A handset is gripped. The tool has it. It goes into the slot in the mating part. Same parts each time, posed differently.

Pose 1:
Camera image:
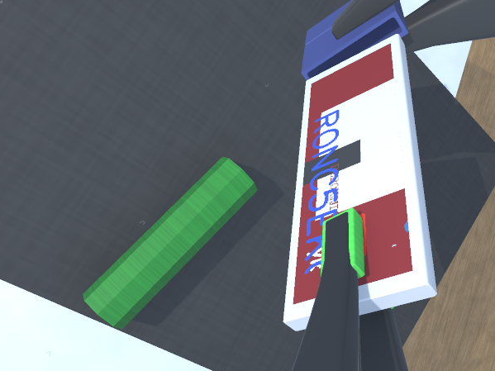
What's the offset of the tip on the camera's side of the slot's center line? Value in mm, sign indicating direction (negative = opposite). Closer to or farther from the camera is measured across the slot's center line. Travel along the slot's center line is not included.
0.0

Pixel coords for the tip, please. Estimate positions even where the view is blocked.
(353, 64)

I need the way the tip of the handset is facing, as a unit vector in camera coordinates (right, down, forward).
[0.05, -0.77, 0.64]

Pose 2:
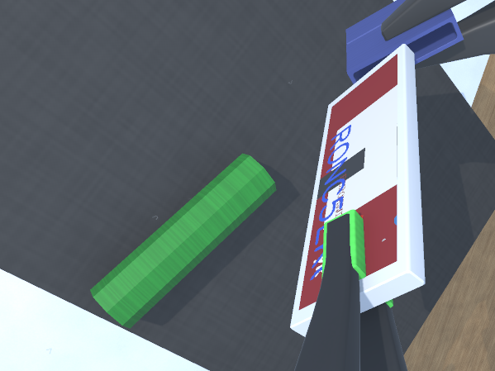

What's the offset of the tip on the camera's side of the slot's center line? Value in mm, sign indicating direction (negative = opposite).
-6.7

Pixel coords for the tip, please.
(369, 81)

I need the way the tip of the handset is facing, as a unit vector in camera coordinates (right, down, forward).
[0.12, -0.72, 0.69]

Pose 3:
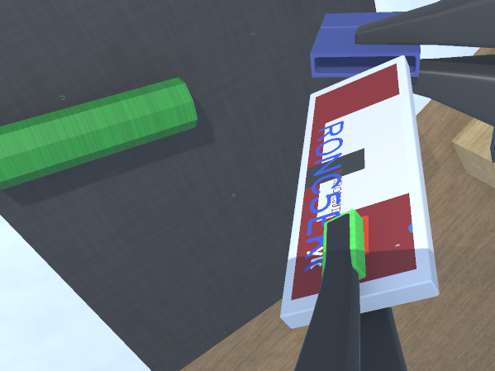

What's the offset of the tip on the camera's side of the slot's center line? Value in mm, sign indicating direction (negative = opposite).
-2.8

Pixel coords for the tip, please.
(358, 81)

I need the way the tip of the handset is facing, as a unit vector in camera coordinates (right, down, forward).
[0.07, -0.71, 0.70]

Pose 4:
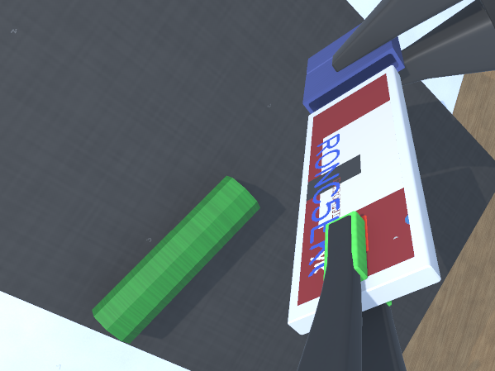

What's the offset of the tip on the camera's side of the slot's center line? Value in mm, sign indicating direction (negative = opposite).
0.0

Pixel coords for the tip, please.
(352, 96)

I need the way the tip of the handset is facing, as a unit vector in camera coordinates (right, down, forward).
[0.04, -0.66, 0.75]

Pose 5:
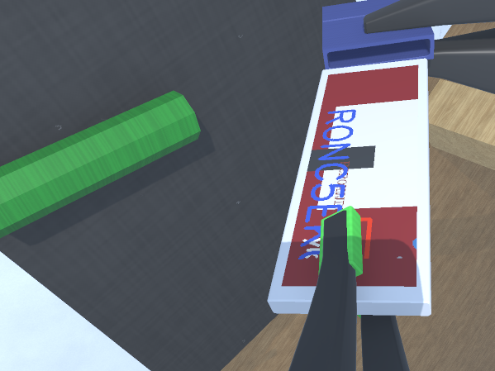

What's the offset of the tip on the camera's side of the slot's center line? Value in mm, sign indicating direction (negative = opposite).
-0.7

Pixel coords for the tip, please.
(374, 71)

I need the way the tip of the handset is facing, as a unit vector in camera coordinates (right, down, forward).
[0.15, -0.74, 0.65]

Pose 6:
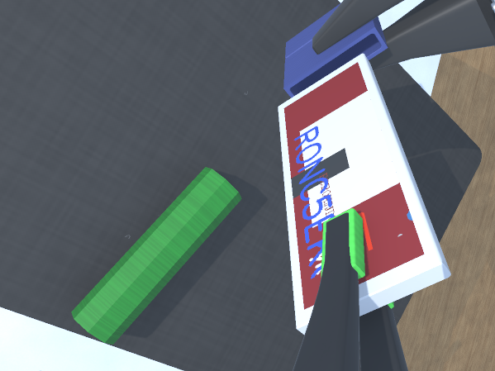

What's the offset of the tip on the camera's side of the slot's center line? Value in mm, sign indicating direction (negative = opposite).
-3.2

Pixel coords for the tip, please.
(323, 86)

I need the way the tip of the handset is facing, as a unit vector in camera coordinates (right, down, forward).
[-0.09, -0.69, 0.72]

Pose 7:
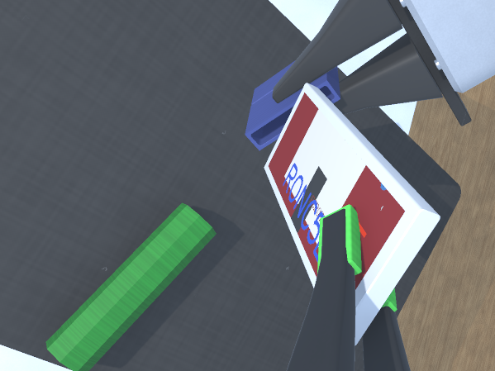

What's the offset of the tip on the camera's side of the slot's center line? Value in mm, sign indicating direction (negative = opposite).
0.0

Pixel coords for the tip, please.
(290, 129)

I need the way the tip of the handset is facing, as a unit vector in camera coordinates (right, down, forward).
[-0.25, -0.49, 0.83]

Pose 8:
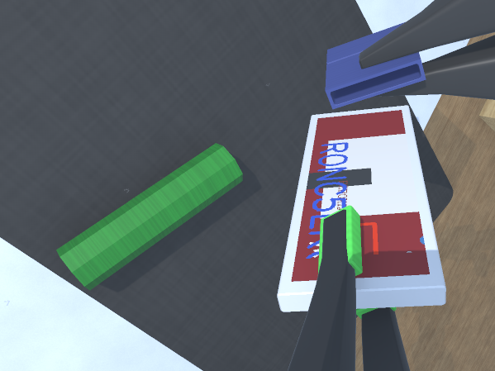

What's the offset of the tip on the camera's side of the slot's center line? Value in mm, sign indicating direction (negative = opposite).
-0.9

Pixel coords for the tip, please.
(359, 117)

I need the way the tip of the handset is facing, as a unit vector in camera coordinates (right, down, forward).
[0.08, -0.58, 0.81]
